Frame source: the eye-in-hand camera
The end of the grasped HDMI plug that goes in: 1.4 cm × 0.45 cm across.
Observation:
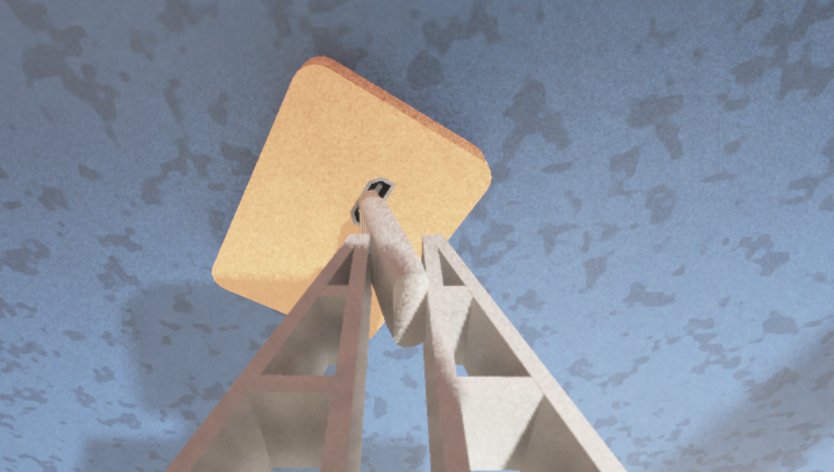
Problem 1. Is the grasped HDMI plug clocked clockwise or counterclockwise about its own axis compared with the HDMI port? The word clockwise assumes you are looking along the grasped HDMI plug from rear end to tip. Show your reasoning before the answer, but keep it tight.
Across its tip, its midline runs from (359, 216) to (376, 215)
Matched to the HDMI port, that would run from (360, 212) to (375, 219)
So it's rolled about 30° counterclockwise
Final answer: Counterclockwise
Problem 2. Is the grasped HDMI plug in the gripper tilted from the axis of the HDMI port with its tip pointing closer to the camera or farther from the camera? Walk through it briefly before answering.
Tip at (367, 215)
30 mm back along its center line: (392, 270)
If it were straight, that would be at (360, 286)
The difference has a component of 16.4 px closer to the camera
At about 3.89 px/mm, that's 16.4 / 3.89 = 4.2 mm
Its rear end leans asin(4.2 / 30) = 8° that way, so its tip points farther from the camera
Final answer: Farther
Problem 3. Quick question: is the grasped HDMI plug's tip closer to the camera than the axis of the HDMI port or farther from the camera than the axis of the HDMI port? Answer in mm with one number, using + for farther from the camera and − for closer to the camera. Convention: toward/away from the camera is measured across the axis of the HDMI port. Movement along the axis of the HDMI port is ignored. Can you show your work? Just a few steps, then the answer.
Tip at (367, 215), HDMI port at (370, 202)
Gap along the axis ≈ 6.1 mm
Pushed straight in, it lands at (369, 205)
Its miss has a component of 2.8 px farther from the camera
Scale that way ≈ 3.27 px/mm
Offset = 2.8 / 3.27 = 0.9 mm
Final answer: 0.9
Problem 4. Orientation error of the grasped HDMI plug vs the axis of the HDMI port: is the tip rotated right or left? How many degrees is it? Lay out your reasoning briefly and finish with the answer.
Tip at (367, 215)
30 mm back along its center line: (392, 270)
If it were straight, that would be at (360, 286)
The difference has a component of 29.6 px right
At about 4.87 px/mm, that's 29.6 / 4.87 = 6.1 mm
Its rear end leans asin(6.1 / 30) = 12° that way, so its tip points left
Final answer: 12 deg left
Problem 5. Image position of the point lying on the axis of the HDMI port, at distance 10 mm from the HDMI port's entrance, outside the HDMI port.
(368, 220)
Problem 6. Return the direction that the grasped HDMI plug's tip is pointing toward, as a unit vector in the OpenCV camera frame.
[-0.20, -0.47, 0.86]
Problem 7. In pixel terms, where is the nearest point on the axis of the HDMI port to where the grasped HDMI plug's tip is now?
(369, 213)
